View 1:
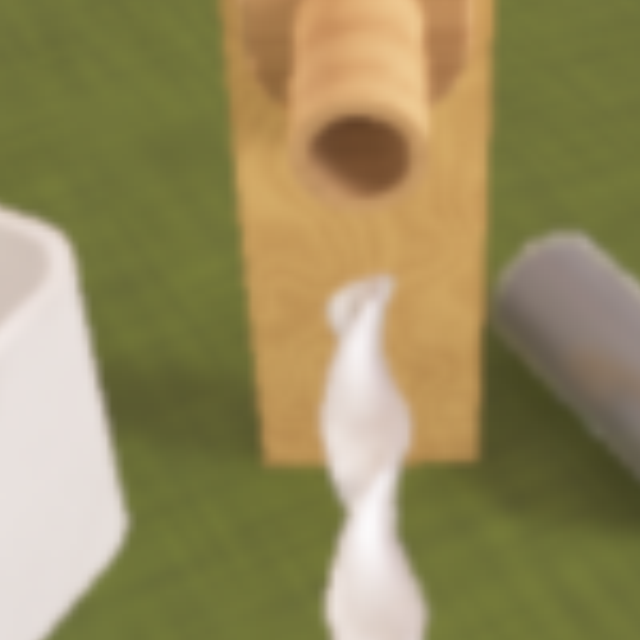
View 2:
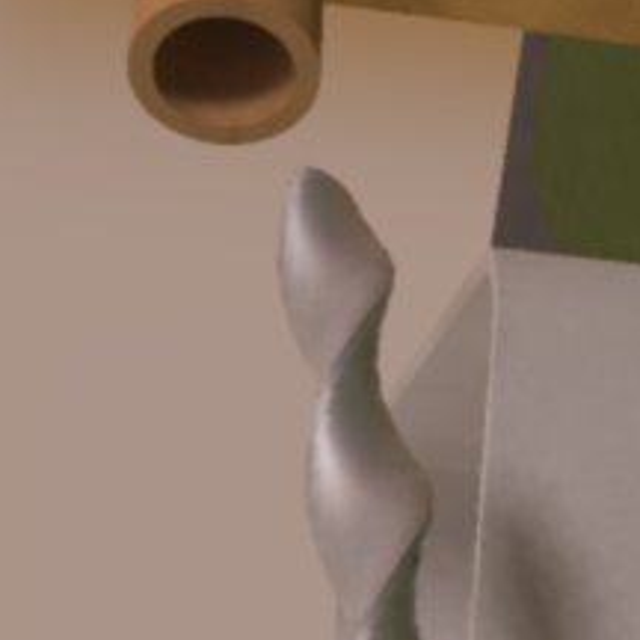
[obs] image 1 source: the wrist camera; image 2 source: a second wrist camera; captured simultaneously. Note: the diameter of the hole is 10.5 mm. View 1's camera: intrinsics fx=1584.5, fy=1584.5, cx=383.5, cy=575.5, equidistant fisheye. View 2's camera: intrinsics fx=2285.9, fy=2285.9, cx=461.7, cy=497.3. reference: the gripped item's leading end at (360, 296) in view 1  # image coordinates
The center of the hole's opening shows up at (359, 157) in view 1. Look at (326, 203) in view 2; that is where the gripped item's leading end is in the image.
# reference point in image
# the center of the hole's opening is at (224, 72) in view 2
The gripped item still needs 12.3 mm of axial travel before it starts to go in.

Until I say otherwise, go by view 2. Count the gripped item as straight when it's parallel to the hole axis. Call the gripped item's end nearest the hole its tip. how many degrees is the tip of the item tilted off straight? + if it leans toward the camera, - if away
-2°
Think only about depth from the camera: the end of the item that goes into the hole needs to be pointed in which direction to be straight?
Toward the camera
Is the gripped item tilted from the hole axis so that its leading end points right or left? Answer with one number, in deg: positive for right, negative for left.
-7
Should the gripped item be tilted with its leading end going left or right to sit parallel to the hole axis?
Right
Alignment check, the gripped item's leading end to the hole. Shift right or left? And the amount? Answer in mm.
Left, 8 mm
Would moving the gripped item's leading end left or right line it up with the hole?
Left
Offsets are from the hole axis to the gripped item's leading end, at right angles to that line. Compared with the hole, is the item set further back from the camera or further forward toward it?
Further back
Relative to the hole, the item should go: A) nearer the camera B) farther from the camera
A
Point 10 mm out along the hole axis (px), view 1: (359, 218)
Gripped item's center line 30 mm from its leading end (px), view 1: (374, 554)
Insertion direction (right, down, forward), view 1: [-0.01, -0.78, 0.63]
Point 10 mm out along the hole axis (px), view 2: (216, 166)
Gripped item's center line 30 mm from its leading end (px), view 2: (374, 531)
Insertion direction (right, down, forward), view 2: [-0.01, -0.78, 0.63]
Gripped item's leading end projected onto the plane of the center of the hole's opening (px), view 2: (331, 87)
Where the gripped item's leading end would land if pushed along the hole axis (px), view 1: (360, 219)
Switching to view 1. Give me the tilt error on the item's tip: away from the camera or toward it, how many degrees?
Toward the camera, 7°
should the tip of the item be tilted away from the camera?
yes
